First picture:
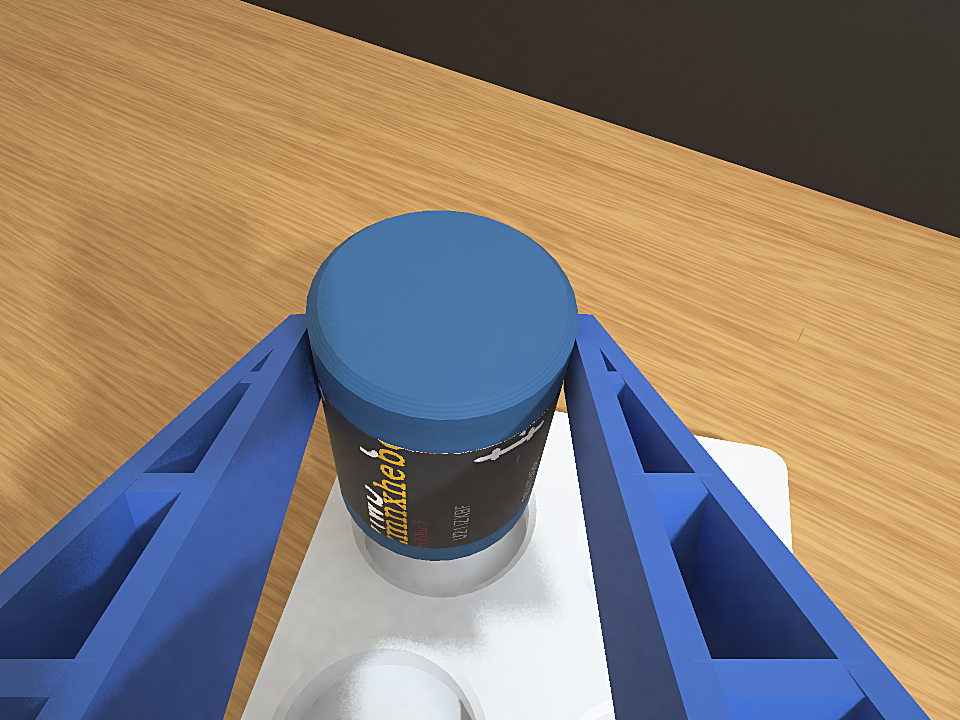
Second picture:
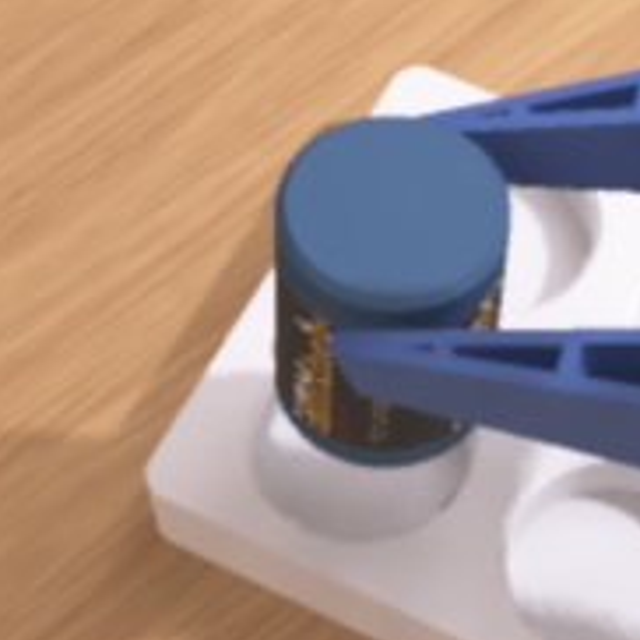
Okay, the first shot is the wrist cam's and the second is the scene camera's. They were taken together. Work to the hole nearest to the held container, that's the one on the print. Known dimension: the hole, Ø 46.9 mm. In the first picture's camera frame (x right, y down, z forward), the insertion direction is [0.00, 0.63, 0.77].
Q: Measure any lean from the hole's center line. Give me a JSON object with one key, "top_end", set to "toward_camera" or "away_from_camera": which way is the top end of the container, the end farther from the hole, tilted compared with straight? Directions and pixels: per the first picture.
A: {"top_end": "toward_camera"}
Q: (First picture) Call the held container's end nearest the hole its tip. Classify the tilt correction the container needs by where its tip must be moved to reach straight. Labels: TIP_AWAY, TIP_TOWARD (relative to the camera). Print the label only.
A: TIP_TOWARD
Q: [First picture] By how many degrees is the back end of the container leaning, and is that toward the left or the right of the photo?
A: 3.6°, toward the right.
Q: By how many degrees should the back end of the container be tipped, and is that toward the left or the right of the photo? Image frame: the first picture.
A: 3.6°, toward the left.
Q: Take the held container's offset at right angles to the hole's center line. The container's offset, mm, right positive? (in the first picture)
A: -0.9 mm
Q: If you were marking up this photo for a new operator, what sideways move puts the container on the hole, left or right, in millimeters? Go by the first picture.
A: Right, 0.9 mm
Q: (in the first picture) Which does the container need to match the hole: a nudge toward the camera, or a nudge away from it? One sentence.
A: It needs a nudge away from the camera.
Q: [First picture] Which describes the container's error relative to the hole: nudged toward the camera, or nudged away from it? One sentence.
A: It's nudged toward the camera.
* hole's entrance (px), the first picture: (444, 506)
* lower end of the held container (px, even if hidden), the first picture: (437, 470)
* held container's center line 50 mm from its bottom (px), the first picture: (442, 342)
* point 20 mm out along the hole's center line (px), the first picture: (440, 469)
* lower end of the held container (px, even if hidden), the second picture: (382, 378)
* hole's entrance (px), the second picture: (361, 437)
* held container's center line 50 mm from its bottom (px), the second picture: (391, 242)
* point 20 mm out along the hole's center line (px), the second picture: (356, 393)
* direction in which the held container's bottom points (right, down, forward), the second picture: [-0.06, 0.56, 0.83]
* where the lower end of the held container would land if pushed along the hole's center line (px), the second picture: (388, 444)
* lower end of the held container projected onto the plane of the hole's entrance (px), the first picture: (442, 527)
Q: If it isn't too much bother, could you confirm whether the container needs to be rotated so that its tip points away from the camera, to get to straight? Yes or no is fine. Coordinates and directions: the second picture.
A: Yes
